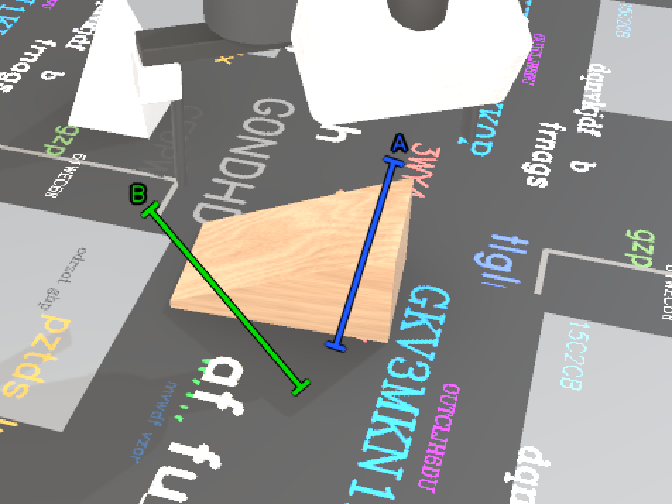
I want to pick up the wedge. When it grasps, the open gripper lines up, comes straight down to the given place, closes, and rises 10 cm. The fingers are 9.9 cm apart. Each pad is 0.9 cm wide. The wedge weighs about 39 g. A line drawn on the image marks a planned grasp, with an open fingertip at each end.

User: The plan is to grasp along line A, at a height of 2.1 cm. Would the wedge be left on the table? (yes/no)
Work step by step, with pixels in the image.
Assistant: Open fingertips: (335, 346) and (393, 161)
Way in: clear.
The fingers overlap it by 1.3 cm from their tips.
Width at the pads: 4.3 cm
Once gripped, the pads press on it head-on.
Weight: about 39 g
Center of mass: (321, 260), 1.5 cm horizontally from the middle of where it's gripped
The pads can hold that.
Answer: no
